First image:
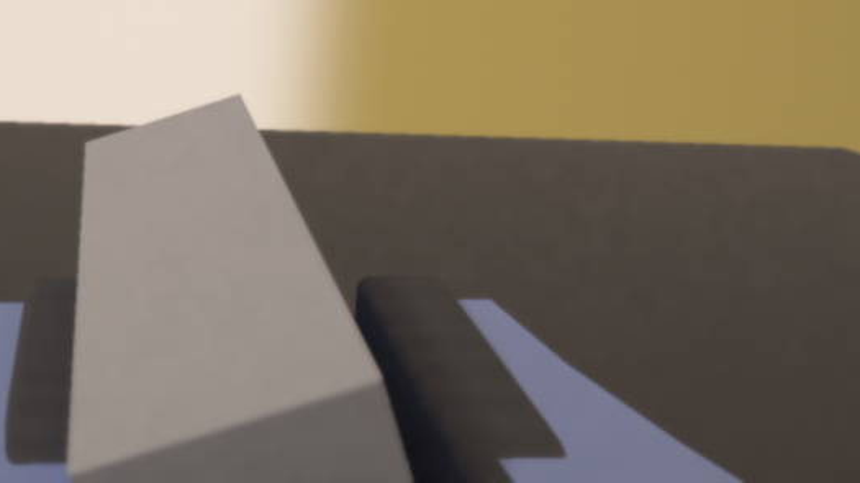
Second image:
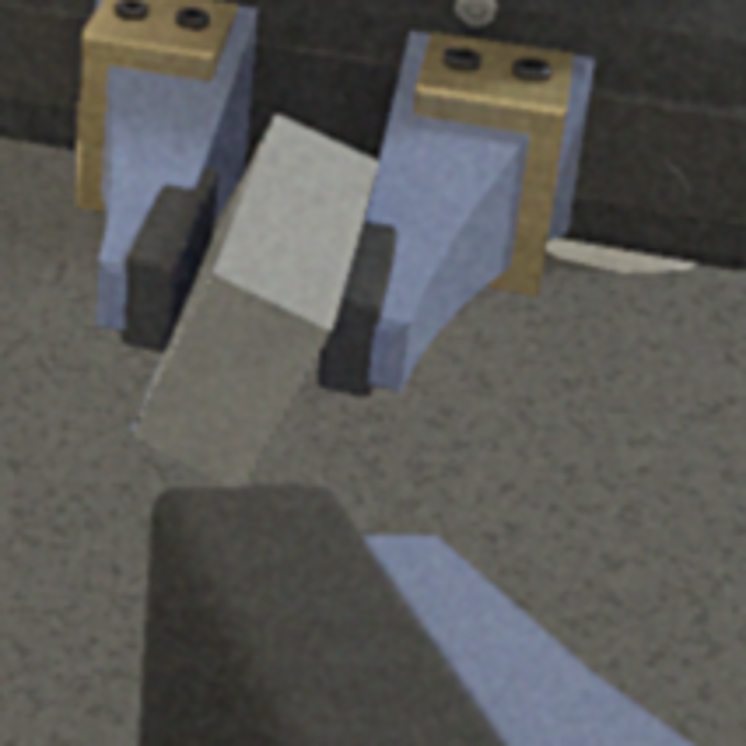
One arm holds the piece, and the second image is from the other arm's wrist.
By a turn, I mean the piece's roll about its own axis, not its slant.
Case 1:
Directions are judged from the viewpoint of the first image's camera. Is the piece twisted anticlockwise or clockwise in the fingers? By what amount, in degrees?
18.4° anticlockwise
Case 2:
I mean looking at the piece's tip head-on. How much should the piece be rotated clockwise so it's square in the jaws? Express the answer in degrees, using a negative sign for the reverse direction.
-18.4
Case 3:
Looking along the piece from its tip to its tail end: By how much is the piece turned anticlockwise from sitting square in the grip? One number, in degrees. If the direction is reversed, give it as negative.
-18.4
